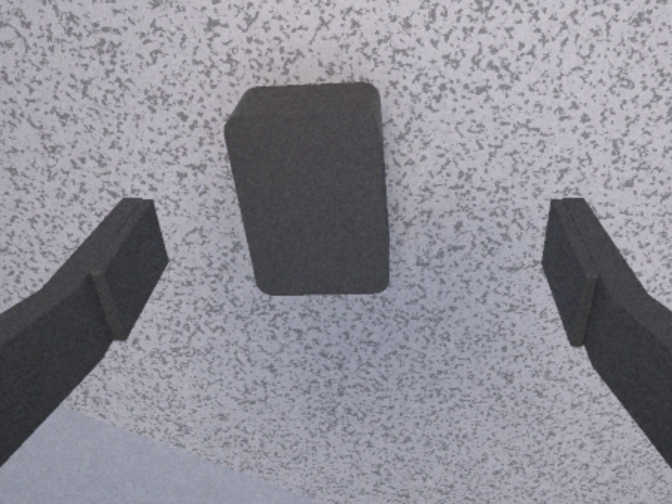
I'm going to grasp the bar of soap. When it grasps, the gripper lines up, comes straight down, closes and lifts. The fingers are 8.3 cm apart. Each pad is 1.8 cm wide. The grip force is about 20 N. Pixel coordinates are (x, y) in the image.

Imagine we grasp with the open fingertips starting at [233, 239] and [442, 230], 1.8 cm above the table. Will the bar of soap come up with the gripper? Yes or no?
Yes
